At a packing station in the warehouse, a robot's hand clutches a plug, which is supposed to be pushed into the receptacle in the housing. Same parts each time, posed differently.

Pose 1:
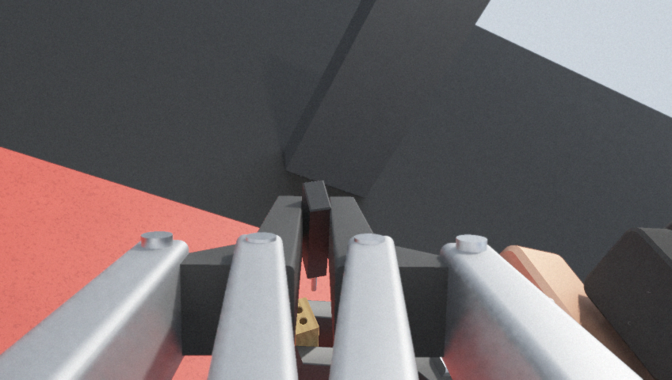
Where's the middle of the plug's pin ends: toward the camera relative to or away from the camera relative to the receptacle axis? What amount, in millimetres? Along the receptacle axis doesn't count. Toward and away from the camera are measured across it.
away, 0.9 mm
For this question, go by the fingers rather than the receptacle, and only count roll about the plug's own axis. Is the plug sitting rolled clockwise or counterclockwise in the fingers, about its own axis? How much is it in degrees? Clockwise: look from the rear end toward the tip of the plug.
counterclockwise, 12°
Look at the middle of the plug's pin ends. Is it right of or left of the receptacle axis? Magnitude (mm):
right, 2.8 mm
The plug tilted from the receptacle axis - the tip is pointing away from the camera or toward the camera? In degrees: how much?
away, 3°
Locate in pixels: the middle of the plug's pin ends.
[312, 283]

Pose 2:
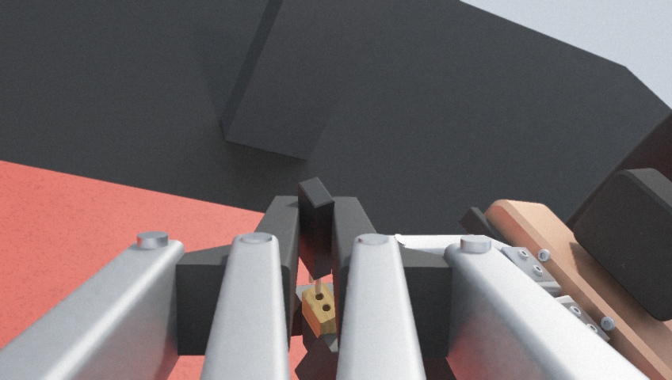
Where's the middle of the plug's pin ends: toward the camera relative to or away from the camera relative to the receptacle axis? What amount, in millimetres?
away, 3.8 mm
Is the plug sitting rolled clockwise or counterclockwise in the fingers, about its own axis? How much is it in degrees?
counterclockwise, 27°
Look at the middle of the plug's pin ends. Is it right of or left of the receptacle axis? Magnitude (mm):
left, 2.0 mm
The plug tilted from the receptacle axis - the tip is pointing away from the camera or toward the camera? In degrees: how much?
toward, 3°
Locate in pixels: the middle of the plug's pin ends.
[314, 286]

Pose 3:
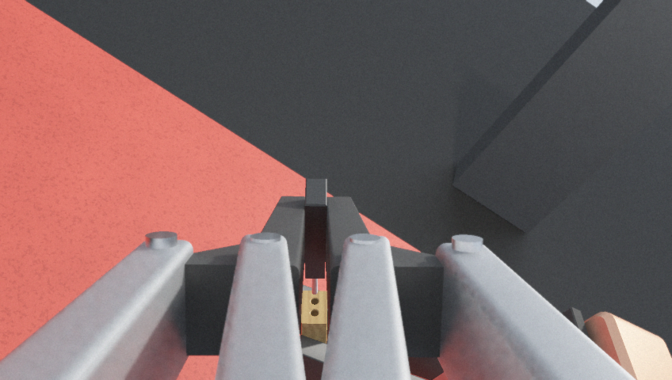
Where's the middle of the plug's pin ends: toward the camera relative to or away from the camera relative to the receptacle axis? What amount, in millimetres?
0.0 mm
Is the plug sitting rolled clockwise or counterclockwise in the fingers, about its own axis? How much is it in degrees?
0°
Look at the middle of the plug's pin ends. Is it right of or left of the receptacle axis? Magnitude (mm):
0.0 mm
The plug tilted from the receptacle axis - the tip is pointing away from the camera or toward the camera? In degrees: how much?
0°
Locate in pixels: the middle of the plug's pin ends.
[314, 286]

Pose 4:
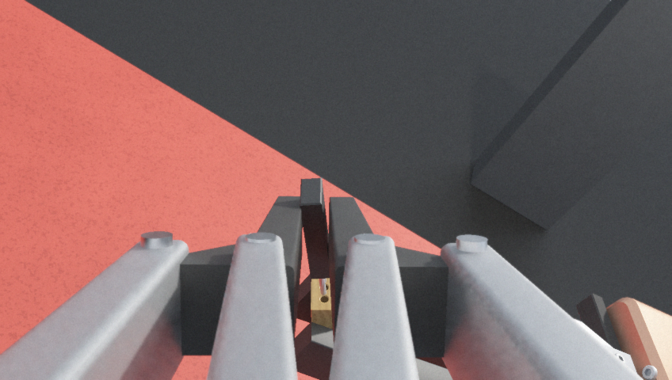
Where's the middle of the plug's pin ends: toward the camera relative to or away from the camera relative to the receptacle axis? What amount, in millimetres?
toward, 0.1 mm
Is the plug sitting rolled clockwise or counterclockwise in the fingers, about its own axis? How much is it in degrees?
0°
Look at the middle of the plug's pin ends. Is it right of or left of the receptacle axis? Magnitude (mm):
left, 0.1 mm
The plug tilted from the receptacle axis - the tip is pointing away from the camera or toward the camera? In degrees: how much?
toward, 1°
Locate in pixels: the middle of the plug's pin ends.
[323, 287]

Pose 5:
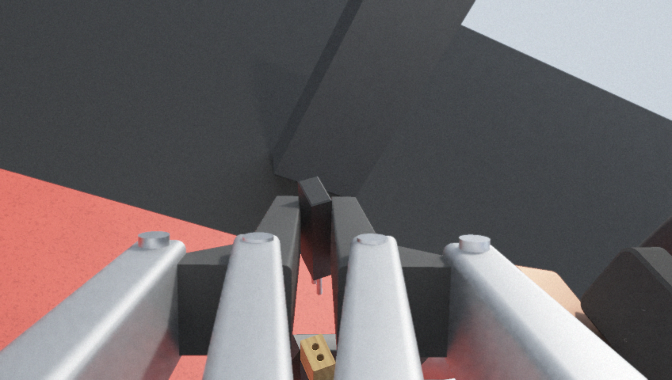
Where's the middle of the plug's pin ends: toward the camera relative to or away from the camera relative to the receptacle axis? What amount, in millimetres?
away, 2.2 mm
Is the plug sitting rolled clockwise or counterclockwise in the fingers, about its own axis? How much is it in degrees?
counterclockwise, 22°
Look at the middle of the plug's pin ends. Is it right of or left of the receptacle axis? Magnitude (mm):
left, 0.5 mm
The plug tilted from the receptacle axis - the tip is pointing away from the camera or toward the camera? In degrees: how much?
toward, 1°
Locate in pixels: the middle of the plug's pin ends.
[316, 287]

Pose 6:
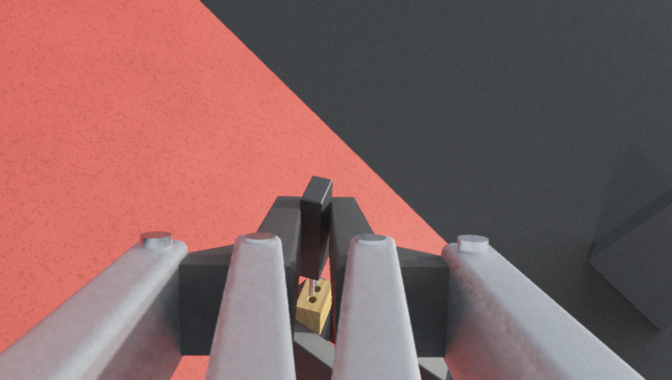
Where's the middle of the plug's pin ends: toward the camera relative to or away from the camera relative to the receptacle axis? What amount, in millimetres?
0.0 mm
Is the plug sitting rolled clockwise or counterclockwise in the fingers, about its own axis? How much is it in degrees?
clockwise, 17°
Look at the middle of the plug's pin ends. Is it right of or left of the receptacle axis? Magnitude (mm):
left, 0.2 mm
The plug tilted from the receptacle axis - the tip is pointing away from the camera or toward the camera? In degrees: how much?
0°
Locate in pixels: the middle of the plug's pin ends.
[313, 288]

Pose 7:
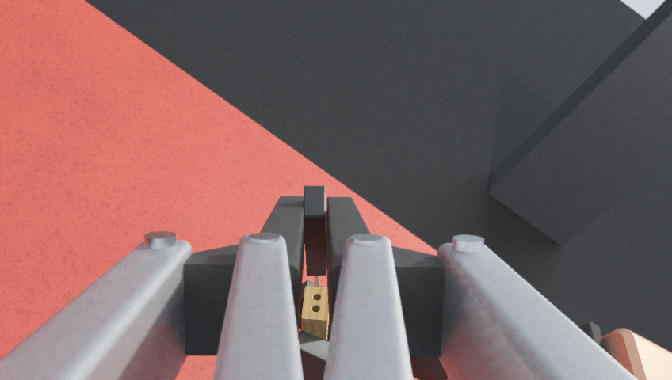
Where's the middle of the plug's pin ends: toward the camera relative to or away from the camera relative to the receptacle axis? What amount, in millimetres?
away, 3.0 mm
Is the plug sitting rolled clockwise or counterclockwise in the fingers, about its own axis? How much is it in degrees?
0°
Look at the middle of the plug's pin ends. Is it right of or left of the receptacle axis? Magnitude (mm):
right, 0.1 mm
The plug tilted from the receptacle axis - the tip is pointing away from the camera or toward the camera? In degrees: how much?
away, 9°
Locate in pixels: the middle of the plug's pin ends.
[317, 277]
